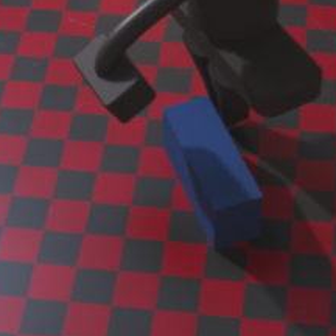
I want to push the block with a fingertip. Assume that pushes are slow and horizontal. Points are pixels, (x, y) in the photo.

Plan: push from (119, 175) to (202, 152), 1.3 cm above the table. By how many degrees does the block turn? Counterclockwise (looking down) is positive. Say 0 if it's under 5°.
-36
